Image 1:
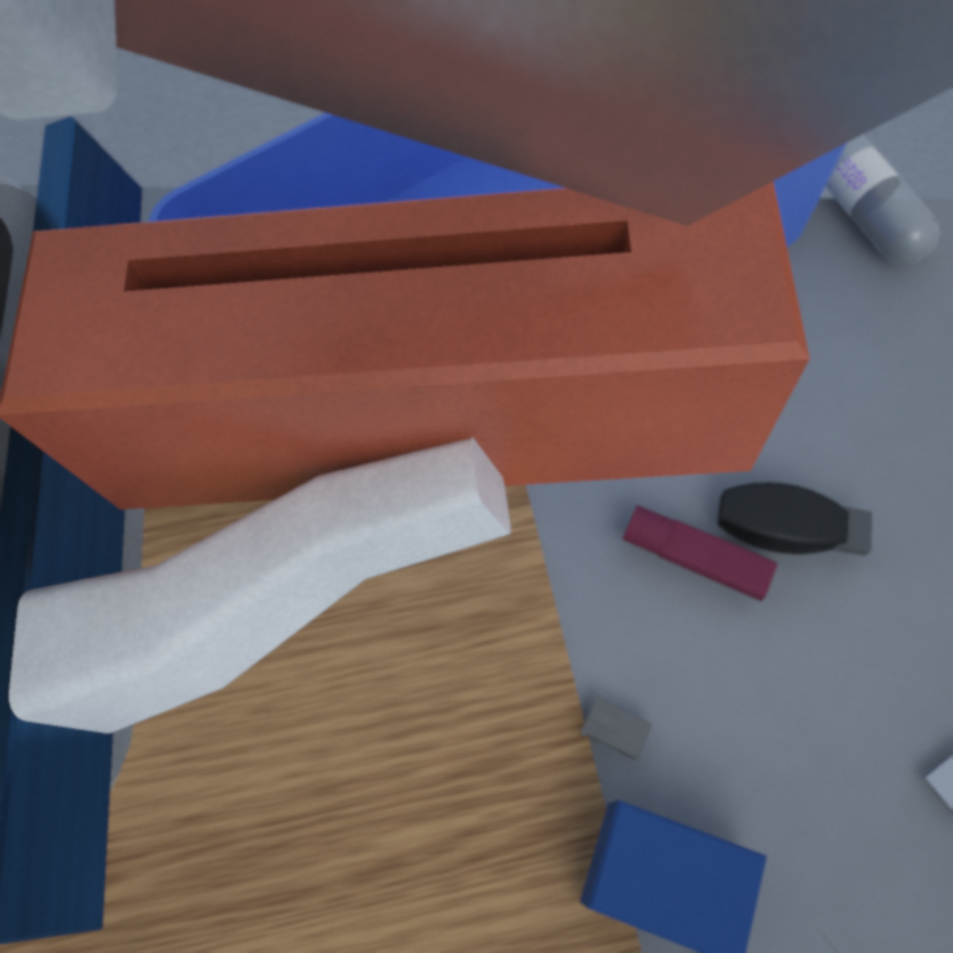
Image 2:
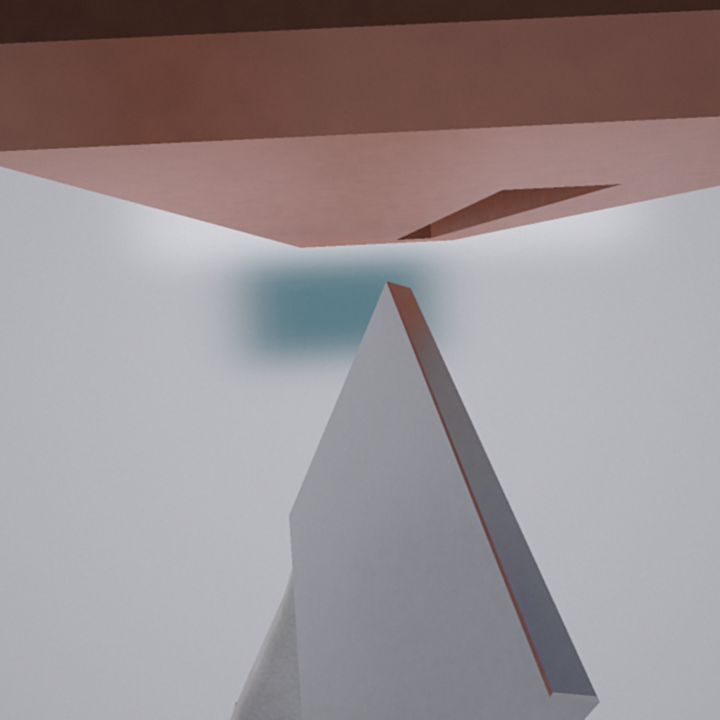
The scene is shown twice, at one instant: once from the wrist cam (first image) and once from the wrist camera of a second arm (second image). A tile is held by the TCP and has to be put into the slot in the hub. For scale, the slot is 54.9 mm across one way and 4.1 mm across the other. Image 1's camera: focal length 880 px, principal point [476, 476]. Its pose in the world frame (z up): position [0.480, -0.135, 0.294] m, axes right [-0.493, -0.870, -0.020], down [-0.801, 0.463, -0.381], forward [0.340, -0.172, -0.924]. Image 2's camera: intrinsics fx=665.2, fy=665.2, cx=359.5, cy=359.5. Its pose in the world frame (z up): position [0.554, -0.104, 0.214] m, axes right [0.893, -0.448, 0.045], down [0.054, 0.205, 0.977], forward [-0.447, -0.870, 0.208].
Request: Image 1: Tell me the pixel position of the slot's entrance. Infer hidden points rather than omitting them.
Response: [373, 256]

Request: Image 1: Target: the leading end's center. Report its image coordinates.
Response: [428, 126]

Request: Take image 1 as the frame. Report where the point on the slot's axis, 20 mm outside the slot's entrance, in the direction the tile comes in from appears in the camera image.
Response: [329, 115]

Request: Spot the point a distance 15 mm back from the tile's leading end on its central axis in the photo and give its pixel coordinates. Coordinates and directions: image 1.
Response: [475, 51]

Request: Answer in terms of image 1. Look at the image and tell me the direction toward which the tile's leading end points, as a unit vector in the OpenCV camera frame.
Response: [-0.28, -0.01, 0.96]

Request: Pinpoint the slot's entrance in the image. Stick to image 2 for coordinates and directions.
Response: [447, 227]

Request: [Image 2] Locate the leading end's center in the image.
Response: [454, 413]

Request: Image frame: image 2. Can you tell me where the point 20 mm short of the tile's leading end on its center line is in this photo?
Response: [376, 562]

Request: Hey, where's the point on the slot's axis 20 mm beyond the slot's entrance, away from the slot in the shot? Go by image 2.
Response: [454, 482]

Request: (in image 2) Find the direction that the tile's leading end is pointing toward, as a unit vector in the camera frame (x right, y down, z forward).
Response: [0.35, -0.82, -0.46]

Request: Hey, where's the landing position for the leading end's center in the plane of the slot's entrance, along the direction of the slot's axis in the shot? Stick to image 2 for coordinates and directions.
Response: [449, 231]

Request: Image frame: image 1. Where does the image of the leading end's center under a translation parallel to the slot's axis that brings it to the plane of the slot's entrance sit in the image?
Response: [448, 239]

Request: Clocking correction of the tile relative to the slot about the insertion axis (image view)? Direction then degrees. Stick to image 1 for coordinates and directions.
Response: CCW 11 deg

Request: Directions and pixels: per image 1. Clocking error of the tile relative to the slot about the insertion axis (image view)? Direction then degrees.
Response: CW 11 deg

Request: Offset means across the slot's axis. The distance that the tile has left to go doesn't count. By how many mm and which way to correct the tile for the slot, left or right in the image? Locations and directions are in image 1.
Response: 8.3 mm left

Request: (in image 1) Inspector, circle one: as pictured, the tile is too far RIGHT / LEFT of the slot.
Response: Right

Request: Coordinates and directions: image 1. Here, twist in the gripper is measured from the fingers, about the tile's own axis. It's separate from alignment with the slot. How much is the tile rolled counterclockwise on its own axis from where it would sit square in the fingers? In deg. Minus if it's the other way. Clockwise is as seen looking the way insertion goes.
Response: -15

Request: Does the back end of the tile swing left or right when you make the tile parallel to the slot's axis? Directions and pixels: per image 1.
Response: left

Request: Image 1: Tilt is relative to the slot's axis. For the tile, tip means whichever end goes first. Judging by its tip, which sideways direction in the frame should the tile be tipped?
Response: Right

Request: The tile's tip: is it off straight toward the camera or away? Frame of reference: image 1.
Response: Away, by 27°.

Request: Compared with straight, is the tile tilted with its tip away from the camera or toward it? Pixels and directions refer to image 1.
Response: It's tilted with its tip away from the camera.

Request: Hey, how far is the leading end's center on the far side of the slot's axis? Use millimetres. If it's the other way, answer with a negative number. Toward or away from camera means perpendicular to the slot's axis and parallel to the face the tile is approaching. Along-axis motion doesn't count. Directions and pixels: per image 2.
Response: 8.3
